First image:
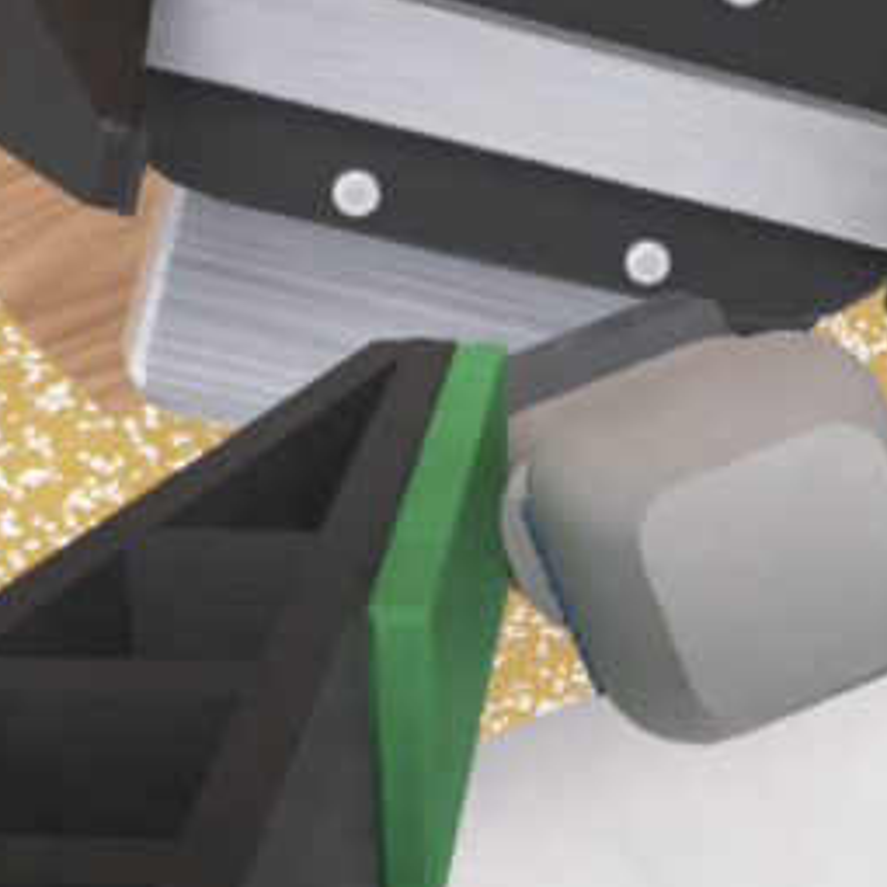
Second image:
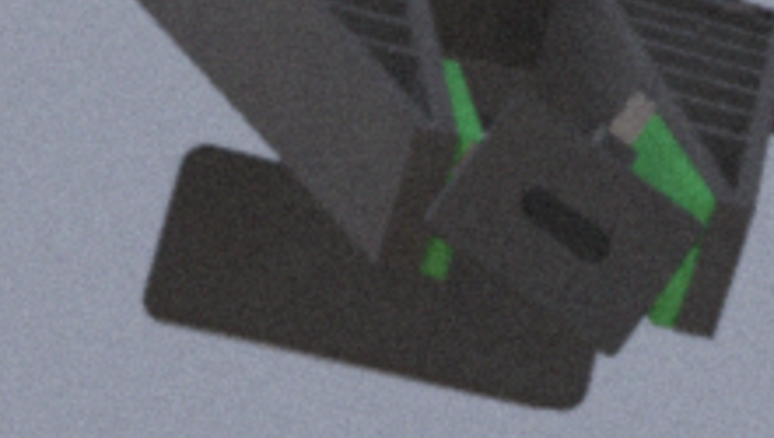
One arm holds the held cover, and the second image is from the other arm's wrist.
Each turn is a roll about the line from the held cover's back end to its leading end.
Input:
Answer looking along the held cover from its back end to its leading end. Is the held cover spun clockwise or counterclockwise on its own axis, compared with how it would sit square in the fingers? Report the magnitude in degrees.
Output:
22° counterclockwise
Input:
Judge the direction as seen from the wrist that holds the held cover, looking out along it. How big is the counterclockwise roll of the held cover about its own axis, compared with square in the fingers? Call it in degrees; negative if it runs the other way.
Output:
22
